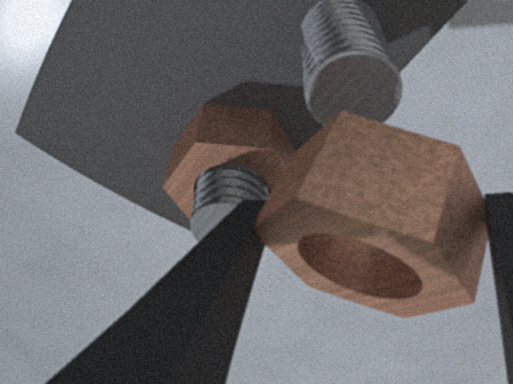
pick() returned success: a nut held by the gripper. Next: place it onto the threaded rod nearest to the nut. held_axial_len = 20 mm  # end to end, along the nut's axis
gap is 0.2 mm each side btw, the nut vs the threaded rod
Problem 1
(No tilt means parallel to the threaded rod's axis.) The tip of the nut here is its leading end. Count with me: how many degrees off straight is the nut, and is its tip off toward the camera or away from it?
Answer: 6 degrees, toward the camera.
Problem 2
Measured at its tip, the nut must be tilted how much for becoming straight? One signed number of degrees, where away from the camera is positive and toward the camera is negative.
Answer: +6°
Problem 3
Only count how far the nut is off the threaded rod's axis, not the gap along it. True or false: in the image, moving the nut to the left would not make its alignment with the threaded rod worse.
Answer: True
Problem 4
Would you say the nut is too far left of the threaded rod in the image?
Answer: No
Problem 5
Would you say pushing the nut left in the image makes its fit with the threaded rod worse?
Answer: No
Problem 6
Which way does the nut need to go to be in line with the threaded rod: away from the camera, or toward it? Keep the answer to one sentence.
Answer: It needs to go toward the camera.
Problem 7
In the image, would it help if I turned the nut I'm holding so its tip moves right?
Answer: No
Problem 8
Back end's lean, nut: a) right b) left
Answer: b
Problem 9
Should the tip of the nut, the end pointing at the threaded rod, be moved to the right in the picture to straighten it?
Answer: No
